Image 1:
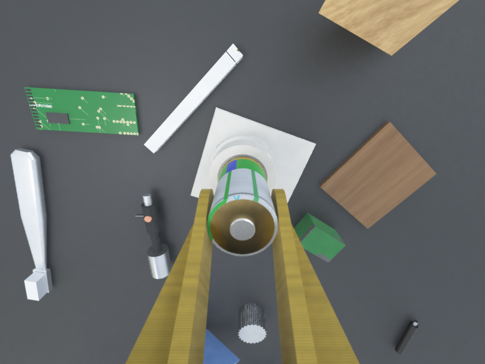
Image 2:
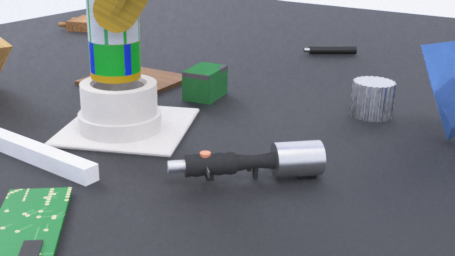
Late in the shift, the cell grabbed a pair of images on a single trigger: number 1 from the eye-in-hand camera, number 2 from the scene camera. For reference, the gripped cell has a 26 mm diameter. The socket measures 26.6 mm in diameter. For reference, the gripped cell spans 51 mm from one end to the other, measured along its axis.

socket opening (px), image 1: (242, 178)
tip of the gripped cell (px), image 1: (242, 178)
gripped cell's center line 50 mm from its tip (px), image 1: (242, 228)
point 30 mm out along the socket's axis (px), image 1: (242, 201)
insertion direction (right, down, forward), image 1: [0.00, -0.37, 0.93]
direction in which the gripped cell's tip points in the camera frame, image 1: [0.00, -0.37, 0.93]
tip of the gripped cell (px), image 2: (116, 77)
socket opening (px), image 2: (118, 82)
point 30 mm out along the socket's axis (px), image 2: (115, 25)
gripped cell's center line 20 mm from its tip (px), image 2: (114, 39)
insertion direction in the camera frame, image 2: [-0.02, 0.94, 0.35]
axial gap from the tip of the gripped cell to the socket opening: 3 mm
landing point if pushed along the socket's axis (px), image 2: (116, 82)
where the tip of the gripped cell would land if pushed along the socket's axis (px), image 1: (242, 177)

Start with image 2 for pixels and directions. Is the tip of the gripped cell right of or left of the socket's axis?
left

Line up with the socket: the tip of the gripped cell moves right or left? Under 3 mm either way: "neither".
neither
